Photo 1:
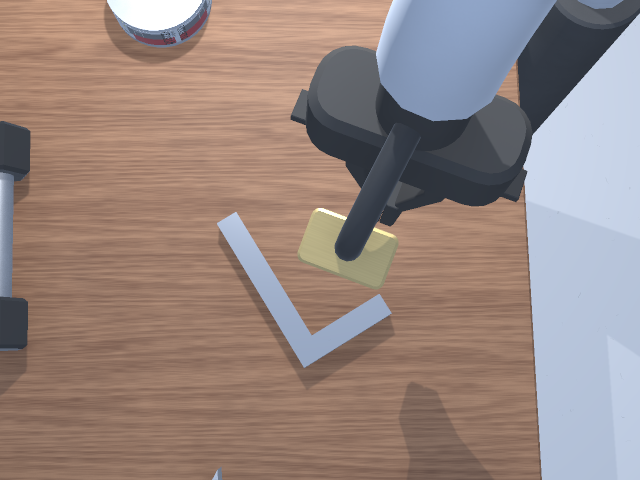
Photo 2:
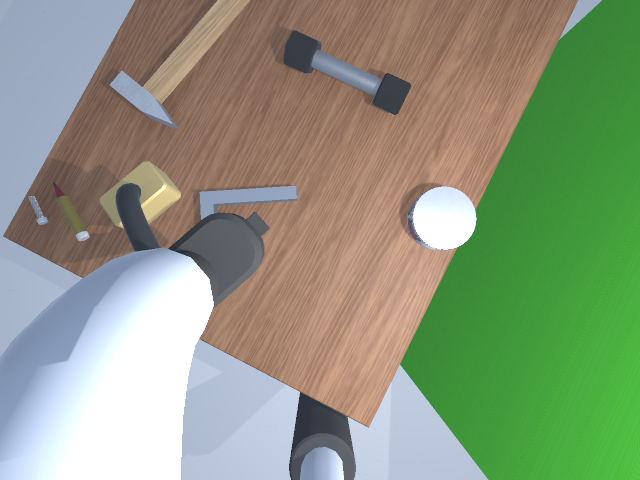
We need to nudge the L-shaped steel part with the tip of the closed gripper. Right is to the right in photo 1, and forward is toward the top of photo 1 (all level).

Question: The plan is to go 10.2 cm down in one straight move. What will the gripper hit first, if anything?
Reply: Nothing
